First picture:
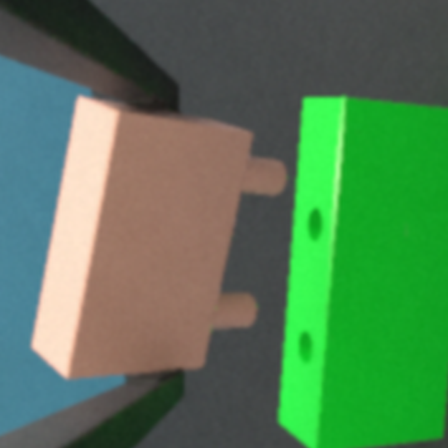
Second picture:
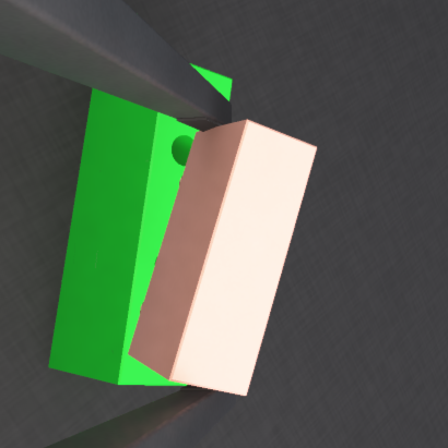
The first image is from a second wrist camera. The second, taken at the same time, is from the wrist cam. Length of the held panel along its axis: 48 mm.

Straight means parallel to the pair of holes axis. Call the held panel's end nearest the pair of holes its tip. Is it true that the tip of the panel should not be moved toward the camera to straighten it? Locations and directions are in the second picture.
No
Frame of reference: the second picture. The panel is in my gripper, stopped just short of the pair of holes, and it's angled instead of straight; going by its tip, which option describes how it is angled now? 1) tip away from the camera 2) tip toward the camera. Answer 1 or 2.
1
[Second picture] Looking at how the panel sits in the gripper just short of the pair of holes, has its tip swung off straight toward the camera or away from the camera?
Its tip has swung 17° away from the camera.
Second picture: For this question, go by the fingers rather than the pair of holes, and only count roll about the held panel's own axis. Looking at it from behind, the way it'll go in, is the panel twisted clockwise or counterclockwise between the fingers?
clockwise
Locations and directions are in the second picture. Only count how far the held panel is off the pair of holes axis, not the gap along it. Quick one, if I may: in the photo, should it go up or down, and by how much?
Up, 11 mm
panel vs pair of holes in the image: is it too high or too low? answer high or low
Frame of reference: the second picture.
low
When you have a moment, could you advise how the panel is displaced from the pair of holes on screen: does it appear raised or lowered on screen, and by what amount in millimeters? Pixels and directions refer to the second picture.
Lowered, 11 mm
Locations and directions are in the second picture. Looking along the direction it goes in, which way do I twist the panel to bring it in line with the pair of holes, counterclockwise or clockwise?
Twist it 7° counterclockwise.
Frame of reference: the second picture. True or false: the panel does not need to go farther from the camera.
False
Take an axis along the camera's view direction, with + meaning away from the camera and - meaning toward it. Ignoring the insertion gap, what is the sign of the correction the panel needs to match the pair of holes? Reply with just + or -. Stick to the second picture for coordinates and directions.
+
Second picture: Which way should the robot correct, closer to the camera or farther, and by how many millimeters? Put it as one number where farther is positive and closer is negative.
+13 mm
